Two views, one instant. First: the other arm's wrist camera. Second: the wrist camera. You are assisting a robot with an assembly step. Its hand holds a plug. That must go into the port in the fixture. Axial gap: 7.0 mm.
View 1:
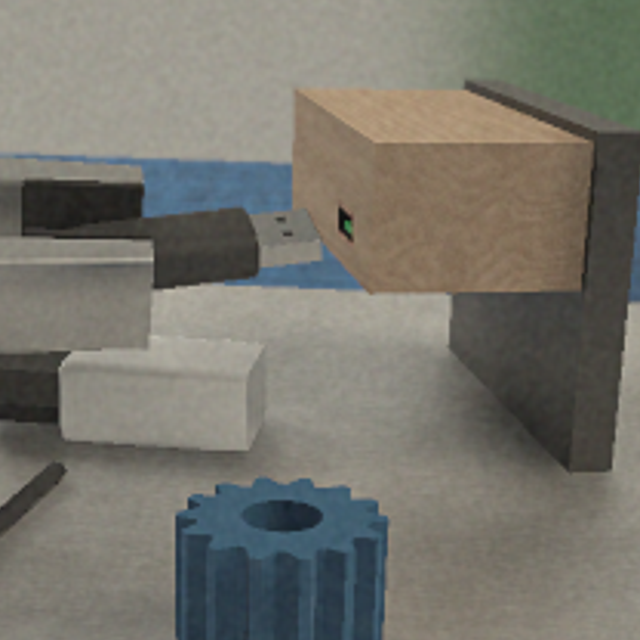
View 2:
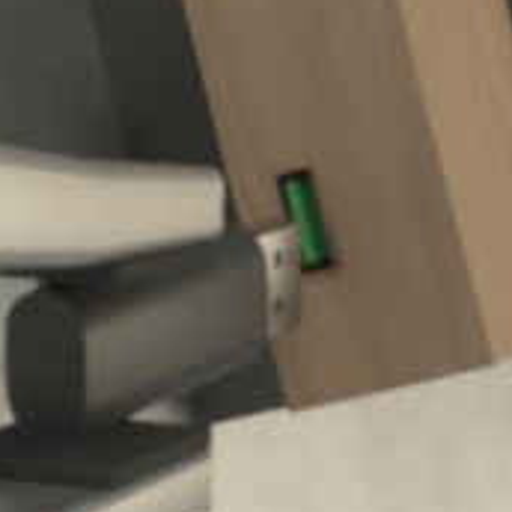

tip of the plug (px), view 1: (314, 233)
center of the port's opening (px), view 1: (345, 223)
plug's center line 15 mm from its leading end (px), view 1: (234, 243)
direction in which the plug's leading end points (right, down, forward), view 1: [0.96, -0.14, 0.22]
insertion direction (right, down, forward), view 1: [0.98, -0.03, 0.20]
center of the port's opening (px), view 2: (304, 221)
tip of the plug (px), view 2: (284, 270)
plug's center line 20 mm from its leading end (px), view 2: (192, 307)
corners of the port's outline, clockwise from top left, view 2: (274, 175), (309, 165), (336, 267), (299, 277)
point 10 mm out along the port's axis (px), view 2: (268, 229)
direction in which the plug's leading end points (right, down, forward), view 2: [0.42, -0.08, 0.91]
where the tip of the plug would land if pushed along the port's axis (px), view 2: (309, 264)
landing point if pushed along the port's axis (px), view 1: (350, 233)

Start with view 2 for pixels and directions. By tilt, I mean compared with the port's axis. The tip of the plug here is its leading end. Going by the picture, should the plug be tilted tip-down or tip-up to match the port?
tip-down

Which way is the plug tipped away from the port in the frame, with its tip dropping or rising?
rising

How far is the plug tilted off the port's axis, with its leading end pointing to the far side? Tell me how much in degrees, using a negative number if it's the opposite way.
-5

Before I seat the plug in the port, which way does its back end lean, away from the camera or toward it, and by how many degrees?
Away from the camera, by 5 degrees.

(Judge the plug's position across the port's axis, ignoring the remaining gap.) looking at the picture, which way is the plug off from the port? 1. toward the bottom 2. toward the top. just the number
1

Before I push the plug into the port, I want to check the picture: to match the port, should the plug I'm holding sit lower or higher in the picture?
higher

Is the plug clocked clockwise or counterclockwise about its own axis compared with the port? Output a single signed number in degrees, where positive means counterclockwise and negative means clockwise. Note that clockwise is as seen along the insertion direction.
-17

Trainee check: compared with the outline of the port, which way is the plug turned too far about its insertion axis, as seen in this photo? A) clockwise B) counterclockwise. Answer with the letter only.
A

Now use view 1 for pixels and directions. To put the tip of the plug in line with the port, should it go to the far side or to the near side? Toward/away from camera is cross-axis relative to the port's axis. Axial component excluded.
far side

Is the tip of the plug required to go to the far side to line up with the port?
yes

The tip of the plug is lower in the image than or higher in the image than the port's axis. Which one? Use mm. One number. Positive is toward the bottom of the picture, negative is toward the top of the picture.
2
